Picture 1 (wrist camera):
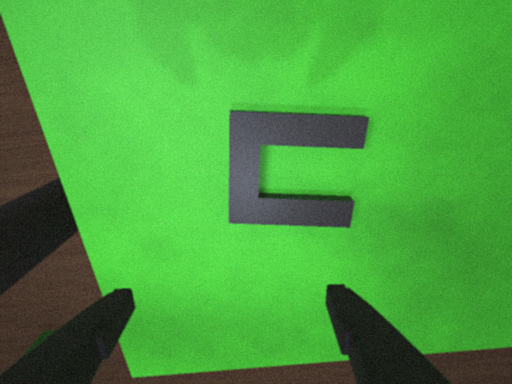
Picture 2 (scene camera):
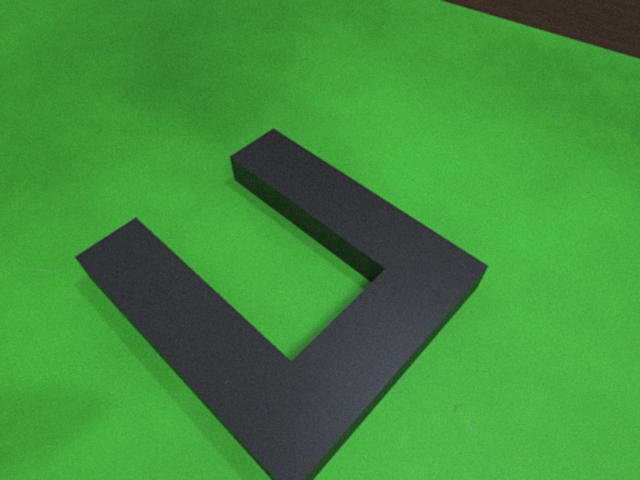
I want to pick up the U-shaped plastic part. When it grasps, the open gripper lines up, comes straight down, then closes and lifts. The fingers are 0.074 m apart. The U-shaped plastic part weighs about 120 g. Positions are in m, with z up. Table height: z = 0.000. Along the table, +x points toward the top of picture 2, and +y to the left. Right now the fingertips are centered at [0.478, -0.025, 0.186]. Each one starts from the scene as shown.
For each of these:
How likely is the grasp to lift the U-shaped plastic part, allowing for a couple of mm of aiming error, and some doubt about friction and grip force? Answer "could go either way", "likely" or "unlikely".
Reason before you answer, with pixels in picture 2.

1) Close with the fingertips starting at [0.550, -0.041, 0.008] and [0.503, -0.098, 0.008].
Open fingertips: [394, 199] and [549, 286]
Their height above the table: 0.008 m
Way in: clear.
Between the pads: nothing. They close 0.006 m to the side of it.
Answer: unlikely

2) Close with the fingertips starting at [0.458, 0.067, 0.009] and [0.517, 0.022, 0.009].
Open fingertips: [101, 398] and [250, 256]
Their height above the table: 0.009 m
Way in: clear.
The fingers overlap it by 0.006 m from their tips.
Width at the pads: 0.028 m
Once gripped, the pads press on it about 5° from head-on.
Weight: about 120 g
Center of mass: [295, 284], 0.044 m horizontally from the middle of where it's gripped
The pads can hold that.
Answer: likely
